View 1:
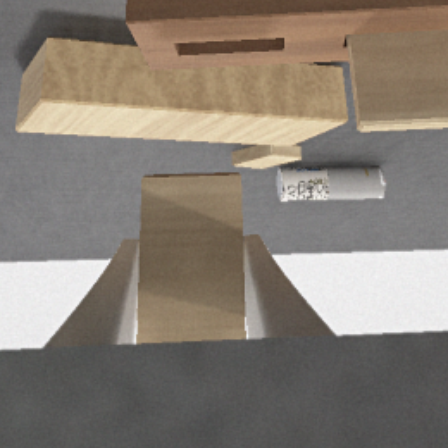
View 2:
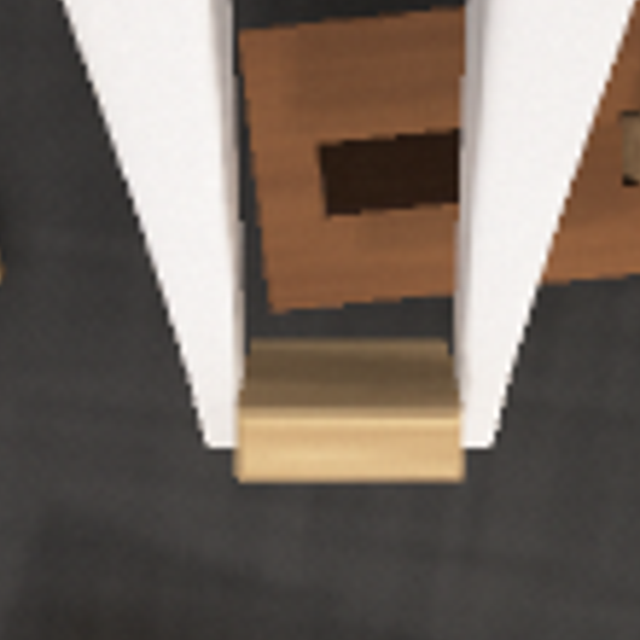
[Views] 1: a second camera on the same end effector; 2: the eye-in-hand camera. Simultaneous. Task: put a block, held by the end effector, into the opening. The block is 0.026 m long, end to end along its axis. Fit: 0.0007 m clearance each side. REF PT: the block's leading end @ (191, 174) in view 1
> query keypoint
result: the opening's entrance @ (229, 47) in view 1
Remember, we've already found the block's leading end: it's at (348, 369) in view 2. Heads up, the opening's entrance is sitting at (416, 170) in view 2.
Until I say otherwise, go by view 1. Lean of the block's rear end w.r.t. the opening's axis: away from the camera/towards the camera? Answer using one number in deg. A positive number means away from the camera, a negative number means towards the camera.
3
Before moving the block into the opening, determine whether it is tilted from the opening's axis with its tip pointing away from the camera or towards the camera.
Towards
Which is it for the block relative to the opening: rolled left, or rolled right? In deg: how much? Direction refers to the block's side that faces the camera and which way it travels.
6° right
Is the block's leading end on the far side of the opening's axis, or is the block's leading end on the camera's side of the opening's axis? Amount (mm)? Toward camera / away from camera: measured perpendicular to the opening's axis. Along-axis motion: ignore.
15.6 mm to the far side
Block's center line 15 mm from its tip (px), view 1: (191, 276)
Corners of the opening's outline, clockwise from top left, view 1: (173, 43), (284, 37), (283, 50), (178, 55)
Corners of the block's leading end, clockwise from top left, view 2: (258, 344), (439, 344), (438, 393), (259, 393)
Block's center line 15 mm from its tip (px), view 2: (349, 410)
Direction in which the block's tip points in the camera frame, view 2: [0.00, -0.38, 0.92]
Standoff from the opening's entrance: 17.1 mm
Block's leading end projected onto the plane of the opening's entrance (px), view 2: (348, 341)
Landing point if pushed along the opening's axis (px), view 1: (191, 74)
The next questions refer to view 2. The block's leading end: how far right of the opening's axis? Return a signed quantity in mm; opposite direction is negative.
-6.3
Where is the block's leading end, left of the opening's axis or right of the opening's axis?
Left
